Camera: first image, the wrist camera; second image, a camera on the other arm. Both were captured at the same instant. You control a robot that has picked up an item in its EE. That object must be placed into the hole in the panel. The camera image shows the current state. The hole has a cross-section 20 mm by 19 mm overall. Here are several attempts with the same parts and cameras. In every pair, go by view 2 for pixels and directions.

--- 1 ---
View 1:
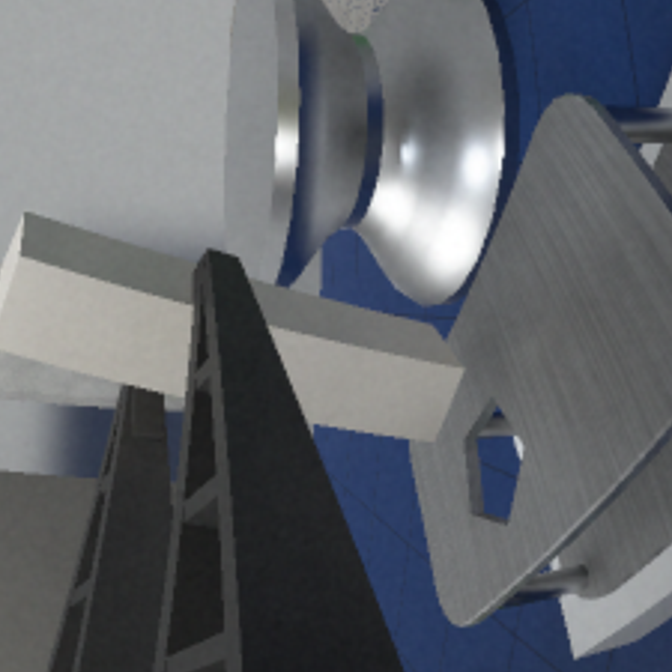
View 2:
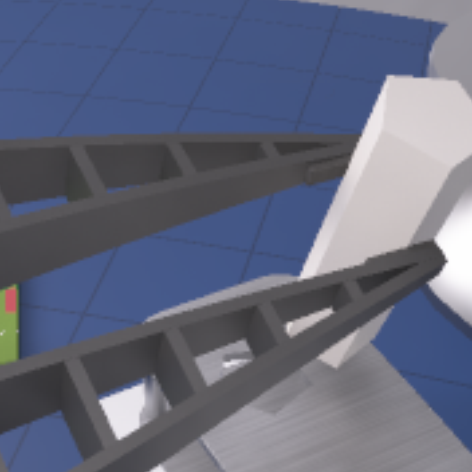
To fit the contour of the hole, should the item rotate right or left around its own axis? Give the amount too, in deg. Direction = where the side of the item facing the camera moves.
Right, 2°
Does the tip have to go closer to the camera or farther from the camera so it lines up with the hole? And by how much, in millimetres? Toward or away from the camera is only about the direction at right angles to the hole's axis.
Closer, 10.2 mm
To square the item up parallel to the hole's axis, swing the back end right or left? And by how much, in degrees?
Left, 11°
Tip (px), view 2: (327, 324)
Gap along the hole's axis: 7.5 mm

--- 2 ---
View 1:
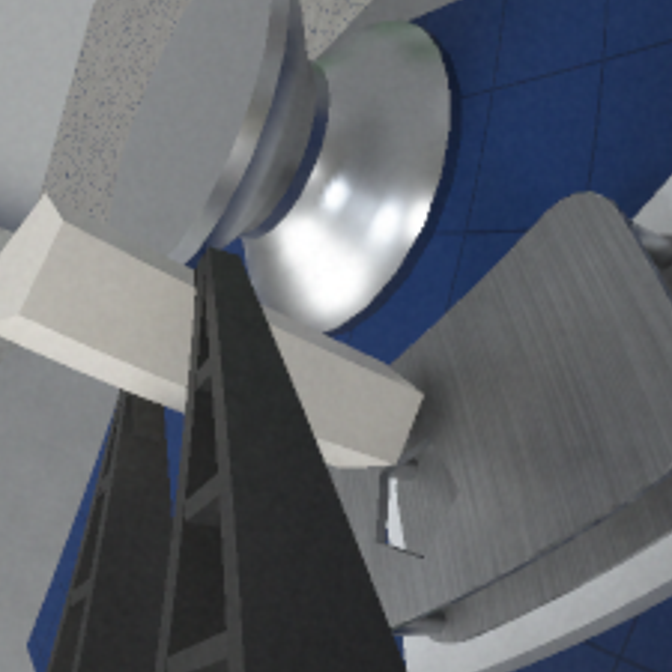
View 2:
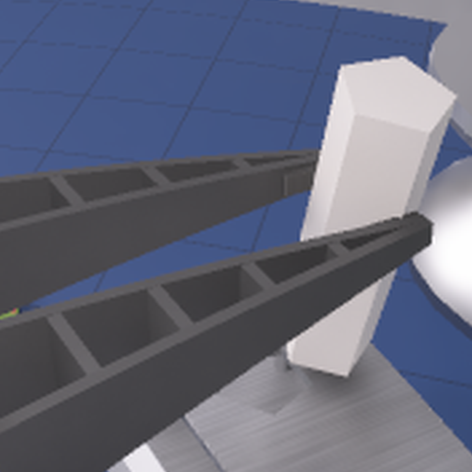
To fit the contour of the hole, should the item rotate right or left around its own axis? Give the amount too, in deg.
Left, 13°
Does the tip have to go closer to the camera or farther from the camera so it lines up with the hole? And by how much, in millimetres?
Closer, 9.0 mm
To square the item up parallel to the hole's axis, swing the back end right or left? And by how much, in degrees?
Left, 6°
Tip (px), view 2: (324, 338)
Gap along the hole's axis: 4.6 mm
